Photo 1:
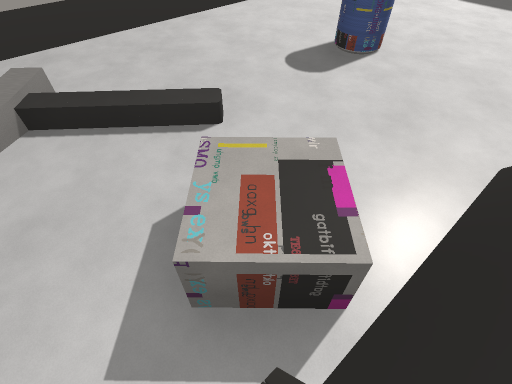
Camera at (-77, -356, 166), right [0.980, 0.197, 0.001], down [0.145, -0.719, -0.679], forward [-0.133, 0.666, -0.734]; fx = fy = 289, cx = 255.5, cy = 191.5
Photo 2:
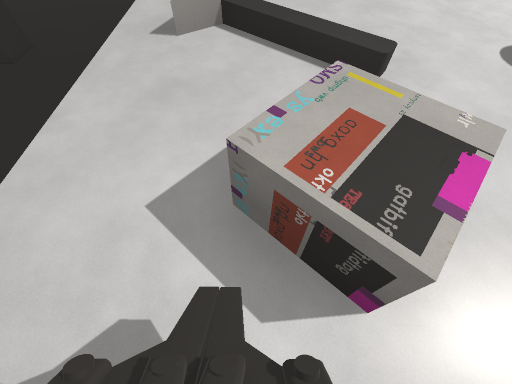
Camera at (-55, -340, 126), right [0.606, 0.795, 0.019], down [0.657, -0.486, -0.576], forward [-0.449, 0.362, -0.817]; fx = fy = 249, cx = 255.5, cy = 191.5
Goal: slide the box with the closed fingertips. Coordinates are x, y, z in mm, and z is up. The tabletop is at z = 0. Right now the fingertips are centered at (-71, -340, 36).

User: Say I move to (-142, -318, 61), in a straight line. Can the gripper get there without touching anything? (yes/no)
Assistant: yes

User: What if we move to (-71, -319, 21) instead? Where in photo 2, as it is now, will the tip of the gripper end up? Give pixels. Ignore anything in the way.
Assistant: (267, 290)

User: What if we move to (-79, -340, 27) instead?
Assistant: (210, 304)

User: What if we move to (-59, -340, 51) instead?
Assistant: (241, 354)

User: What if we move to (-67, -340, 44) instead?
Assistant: (223, 328)

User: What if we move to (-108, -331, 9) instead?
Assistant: (199, 249)
